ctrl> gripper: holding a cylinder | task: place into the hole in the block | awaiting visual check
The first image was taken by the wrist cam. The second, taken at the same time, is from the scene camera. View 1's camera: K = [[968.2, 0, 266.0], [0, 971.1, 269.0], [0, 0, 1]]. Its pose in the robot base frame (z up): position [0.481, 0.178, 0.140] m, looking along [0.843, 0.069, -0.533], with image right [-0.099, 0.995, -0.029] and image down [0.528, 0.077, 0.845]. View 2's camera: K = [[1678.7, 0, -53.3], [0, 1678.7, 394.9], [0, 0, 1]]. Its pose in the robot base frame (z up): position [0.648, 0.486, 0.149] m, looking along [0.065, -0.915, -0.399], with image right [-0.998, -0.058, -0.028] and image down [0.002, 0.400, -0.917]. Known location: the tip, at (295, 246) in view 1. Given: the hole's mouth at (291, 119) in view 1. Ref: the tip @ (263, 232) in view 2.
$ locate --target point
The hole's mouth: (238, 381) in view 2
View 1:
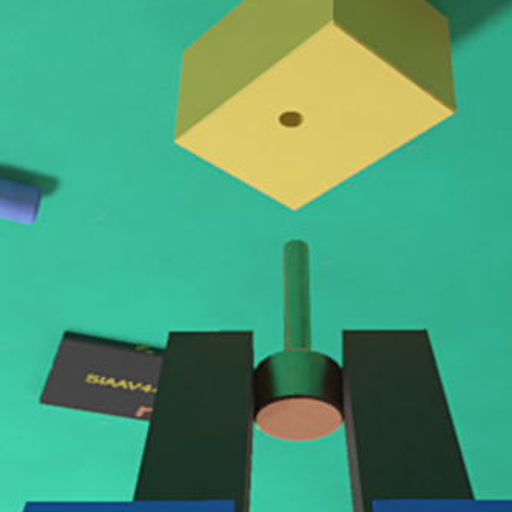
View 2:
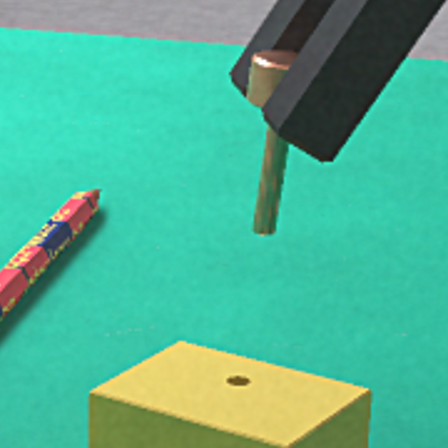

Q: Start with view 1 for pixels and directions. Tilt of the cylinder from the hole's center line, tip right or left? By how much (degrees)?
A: 1.4° left
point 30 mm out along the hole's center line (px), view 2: (245, 228)
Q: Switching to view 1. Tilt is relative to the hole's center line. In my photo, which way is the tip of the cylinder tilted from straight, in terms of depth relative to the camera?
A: Away from the camera
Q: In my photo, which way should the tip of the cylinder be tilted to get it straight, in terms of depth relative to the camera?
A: Toward the camera
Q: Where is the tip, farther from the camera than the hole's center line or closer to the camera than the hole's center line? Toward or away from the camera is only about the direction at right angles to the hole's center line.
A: closer
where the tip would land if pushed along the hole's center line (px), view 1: (297, 108)
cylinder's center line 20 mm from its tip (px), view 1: (297, 351)
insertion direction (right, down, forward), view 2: [0.03, 0.92, 0.40]
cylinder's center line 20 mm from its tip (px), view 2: (280, 124)
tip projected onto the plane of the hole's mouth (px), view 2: (255, 382)
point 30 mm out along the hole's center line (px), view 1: (288, 259)
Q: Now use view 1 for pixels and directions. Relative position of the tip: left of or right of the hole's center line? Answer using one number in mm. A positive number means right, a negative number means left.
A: 1.2
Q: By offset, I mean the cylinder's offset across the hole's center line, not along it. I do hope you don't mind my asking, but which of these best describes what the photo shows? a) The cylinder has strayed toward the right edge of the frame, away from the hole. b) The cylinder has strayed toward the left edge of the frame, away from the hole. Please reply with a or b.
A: a
